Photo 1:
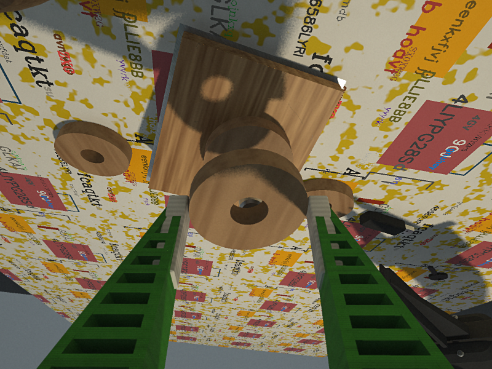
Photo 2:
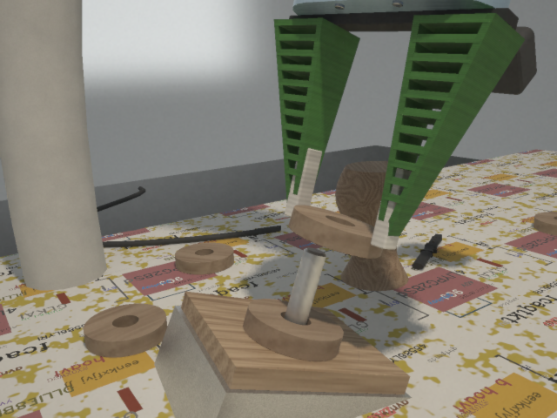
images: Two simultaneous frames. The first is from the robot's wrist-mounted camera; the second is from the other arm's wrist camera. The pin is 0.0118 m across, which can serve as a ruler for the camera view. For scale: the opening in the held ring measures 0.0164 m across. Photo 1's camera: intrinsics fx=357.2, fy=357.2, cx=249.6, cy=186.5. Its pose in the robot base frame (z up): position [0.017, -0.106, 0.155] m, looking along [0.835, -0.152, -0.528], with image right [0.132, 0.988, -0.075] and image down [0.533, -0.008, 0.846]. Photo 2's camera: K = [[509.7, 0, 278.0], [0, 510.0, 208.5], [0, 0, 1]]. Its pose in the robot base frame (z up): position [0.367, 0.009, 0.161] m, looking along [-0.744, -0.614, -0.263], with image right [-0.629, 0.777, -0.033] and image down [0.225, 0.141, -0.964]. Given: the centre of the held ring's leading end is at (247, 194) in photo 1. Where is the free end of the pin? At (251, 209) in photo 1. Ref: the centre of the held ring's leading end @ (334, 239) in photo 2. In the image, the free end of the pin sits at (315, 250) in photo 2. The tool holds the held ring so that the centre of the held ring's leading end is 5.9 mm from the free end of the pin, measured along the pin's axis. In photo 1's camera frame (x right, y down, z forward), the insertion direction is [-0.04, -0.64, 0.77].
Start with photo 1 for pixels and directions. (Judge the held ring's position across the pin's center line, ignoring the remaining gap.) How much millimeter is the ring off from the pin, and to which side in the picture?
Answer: 1.5 mm to the left

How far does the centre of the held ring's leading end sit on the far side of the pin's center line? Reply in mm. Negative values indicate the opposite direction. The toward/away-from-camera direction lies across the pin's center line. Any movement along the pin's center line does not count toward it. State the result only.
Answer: -15.1

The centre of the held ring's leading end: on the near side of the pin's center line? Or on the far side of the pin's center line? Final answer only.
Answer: near side
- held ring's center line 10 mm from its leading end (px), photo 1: (249, 210)
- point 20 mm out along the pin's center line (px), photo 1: (253, 241)
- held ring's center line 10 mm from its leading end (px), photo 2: (339, 222)
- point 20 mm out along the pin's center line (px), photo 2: (326, 212)
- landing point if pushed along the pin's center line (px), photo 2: (330, 250)
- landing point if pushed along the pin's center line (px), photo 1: (246, 186)

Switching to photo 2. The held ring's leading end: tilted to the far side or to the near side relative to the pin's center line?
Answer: far side

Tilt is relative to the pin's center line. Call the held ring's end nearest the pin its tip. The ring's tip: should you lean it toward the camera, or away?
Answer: toward

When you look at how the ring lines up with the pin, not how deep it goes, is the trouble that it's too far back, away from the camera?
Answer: Yes
